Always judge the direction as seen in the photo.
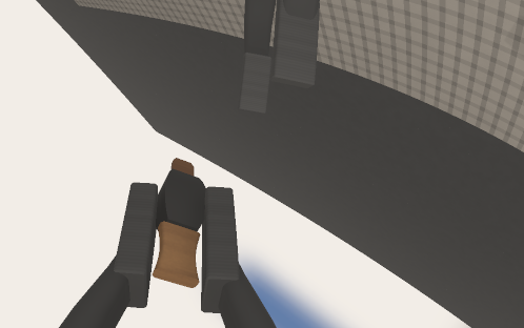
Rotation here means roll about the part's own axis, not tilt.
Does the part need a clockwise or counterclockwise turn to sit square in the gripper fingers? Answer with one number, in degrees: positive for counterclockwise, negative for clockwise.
+20
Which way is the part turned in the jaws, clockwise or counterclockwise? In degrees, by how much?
Clockwise, 20 deg
